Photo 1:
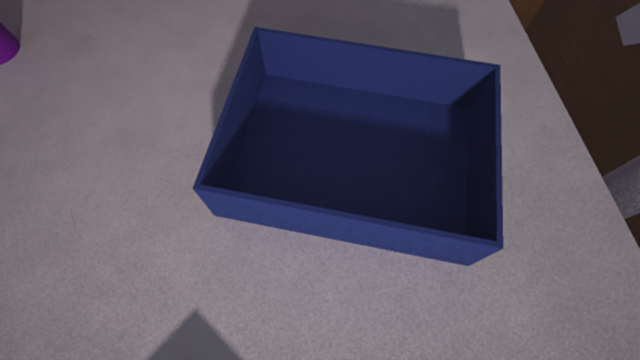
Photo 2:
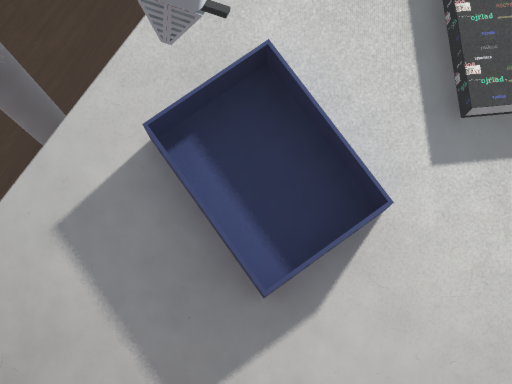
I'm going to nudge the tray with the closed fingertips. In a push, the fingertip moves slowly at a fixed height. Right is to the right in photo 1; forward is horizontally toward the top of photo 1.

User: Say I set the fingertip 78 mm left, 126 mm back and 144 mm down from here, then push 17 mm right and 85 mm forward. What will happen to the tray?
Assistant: It slides, and turns counterclockwise by about 15° (seen from above).
